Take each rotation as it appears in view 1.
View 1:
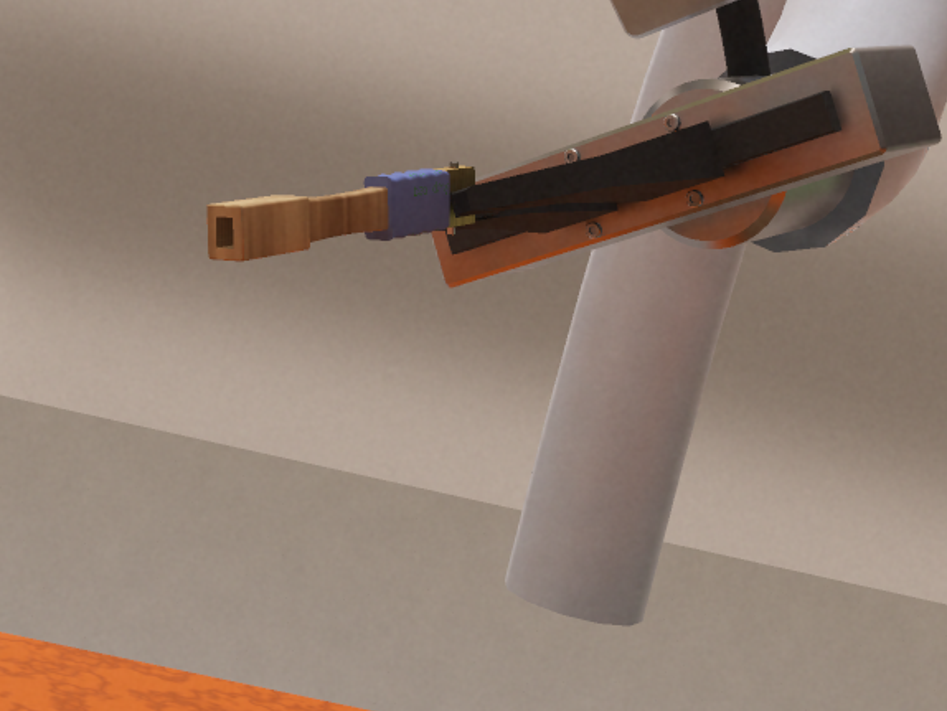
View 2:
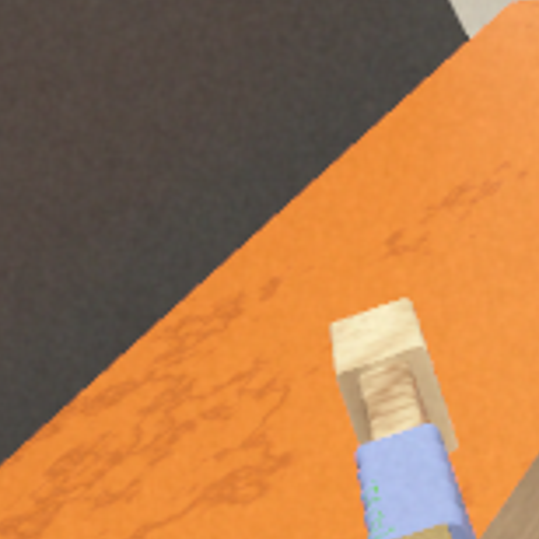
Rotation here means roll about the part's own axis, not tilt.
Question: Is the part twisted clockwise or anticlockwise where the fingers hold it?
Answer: Clockwise
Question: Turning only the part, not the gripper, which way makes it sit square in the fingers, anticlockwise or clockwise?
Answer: Anticlockwise
